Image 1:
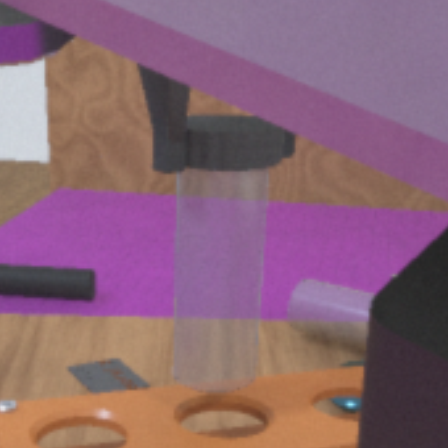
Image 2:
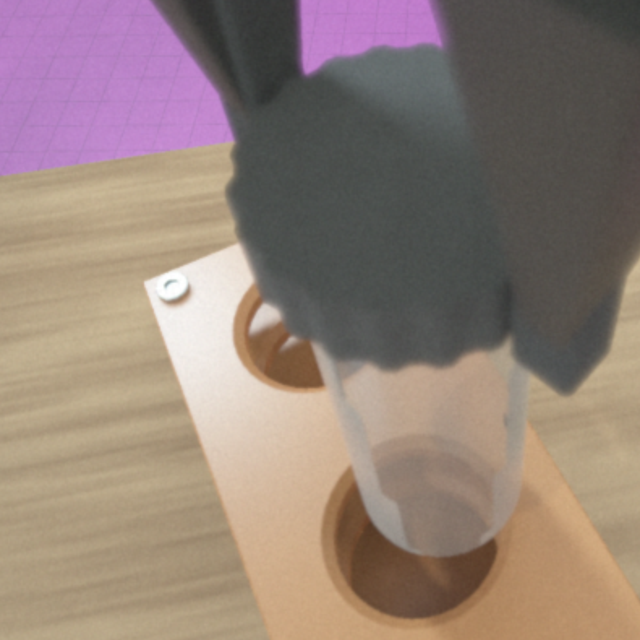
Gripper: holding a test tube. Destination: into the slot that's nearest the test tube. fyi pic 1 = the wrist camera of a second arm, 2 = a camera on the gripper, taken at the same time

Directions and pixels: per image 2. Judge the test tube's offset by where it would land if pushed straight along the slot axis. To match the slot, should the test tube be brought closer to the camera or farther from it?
Closer
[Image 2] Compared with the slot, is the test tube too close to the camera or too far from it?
Too far
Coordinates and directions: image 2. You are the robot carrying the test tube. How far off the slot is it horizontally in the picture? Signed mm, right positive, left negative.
+5.6 mm
